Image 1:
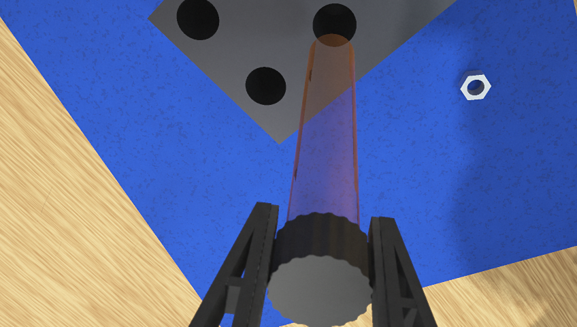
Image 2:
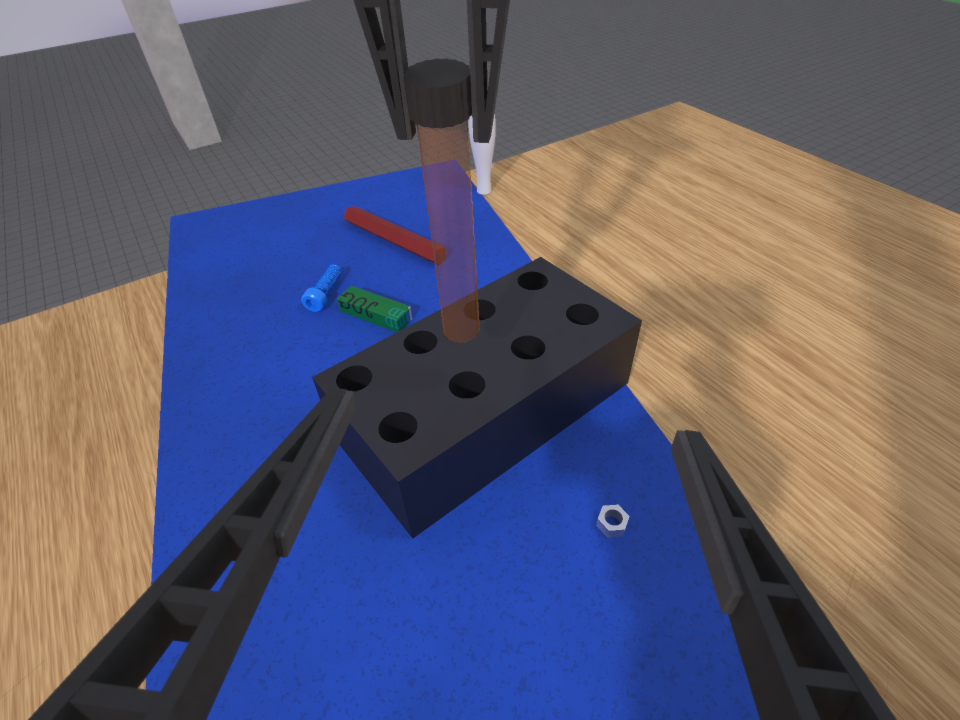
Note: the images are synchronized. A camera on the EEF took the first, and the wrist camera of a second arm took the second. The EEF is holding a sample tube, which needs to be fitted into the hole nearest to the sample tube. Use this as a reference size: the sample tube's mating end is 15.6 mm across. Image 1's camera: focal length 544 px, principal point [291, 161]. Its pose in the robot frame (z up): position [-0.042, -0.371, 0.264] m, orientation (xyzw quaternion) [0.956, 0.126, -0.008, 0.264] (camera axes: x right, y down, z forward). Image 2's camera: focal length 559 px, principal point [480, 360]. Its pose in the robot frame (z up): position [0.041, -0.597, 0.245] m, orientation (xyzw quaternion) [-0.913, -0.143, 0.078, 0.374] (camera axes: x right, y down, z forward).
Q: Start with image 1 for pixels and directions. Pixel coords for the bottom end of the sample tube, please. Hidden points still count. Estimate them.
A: [331, 54]
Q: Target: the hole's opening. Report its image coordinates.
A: [334, 25]
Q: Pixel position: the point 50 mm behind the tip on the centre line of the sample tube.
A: [327, 130]
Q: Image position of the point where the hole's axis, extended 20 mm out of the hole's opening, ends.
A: [333, 41]
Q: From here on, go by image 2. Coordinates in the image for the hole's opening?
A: [467, 384]
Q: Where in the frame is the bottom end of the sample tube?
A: [461, 330]
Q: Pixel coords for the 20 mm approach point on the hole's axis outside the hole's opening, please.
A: [464, 354]
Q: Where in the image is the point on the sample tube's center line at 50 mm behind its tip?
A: [452, 236]
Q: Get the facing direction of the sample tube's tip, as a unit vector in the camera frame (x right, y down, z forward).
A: [0.04, 0.65, 0.76]
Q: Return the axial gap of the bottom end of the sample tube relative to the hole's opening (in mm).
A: 34.4 mm
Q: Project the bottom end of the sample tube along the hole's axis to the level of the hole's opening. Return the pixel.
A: [466, 384]
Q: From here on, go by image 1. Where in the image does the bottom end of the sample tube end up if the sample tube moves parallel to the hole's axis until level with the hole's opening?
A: [333, 25]
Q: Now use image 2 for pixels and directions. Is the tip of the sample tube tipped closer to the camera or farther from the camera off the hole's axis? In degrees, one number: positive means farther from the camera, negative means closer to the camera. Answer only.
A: 4
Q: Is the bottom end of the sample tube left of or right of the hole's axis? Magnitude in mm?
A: Left, 0.5 mm
